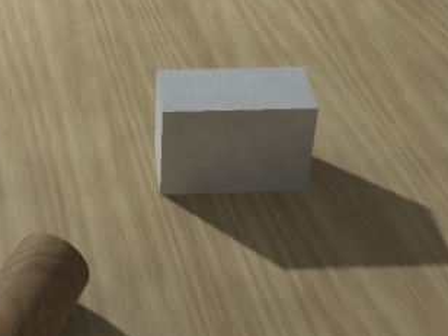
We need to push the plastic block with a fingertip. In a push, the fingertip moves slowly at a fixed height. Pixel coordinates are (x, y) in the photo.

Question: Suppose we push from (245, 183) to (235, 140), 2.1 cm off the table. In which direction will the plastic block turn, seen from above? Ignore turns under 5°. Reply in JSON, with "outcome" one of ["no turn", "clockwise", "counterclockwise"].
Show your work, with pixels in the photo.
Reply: In the photo, it goes mostly up.
The center of mass is at (231, 130).
The push's line passes through the center of mass.
Pushing up, through the center of mass, slides it with almost no turn.
Answer: {"outcome": "no turn"}
